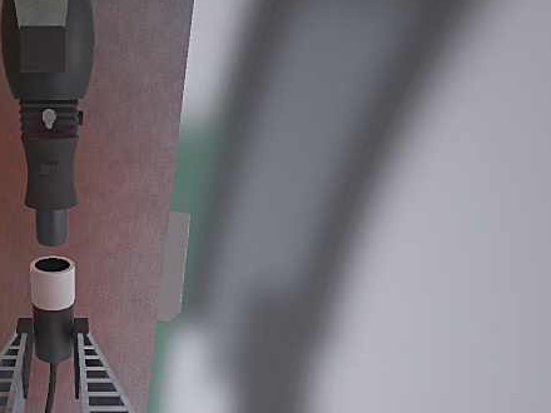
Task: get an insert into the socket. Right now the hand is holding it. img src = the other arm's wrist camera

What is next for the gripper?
It's lined up and straight, so guide it straight in.
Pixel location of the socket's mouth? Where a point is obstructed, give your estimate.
(52, 264)
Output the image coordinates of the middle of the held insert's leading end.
(51, 241)
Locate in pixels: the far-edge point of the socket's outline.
(52, 257)
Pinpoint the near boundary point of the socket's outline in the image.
(52, 272)
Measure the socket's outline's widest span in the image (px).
35 px
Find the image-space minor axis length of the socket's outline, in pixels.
14 px
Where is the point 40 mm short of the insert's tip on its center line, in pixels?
(49, 109)
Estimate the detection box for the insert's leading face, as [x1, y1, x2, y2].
[38, 236, 65, 246]
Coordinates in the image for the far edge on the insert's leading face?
(51, 236)
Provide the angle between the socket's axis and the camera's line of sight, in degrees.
66°
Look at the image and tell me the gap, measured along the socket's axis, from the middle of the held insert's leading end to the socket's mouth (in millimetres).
8.7 mm
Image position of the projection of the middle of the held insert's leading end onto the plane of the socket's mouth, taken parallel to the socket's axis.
(52, 264)
